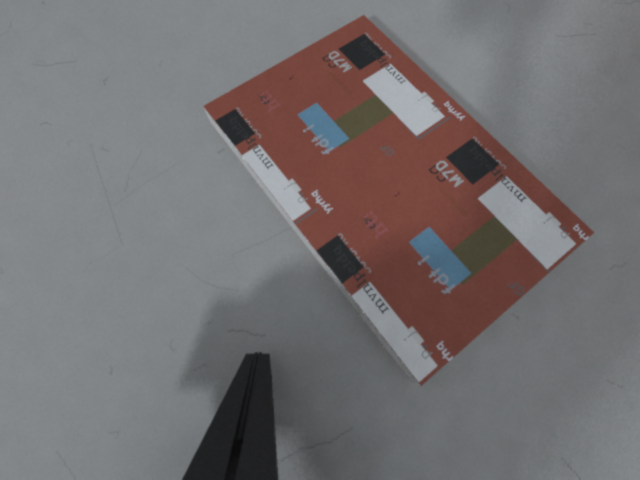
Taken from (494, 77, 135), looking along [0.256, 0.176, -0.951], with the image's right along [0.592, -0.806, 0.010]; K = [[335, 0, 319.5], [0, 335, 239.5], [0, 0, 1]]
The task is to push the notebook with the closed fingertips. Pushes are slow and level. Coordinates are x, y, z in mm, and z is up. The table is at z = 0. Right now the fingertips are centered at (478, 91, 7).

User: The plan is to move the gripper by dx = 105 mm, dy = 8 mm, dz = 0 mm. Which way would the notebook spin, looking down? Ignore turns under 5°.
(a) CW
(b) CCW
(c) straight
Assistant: c

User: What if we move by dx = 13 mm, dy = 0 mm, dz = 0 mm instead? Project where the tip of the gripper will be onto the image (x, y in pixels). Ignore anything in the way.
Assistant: (283, 331)
